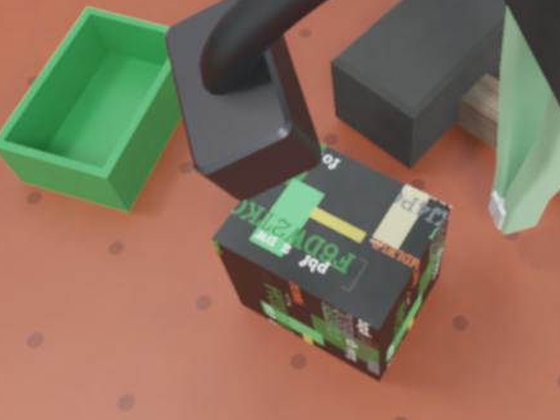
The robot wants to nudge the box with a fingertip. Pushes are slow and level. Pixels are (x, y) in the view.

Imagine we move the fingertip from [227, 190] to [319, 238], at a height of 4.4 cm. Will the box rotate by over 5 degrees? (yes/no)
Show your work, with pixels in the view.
In the view, it goes mostly right.
The center of mass is at [337, 259]. Projected to the push's height, it's at [336, 250].
The push's line passes through the center of mass.
Pushing right, through the center of mass, slides it with almost no turn.
Answer: no
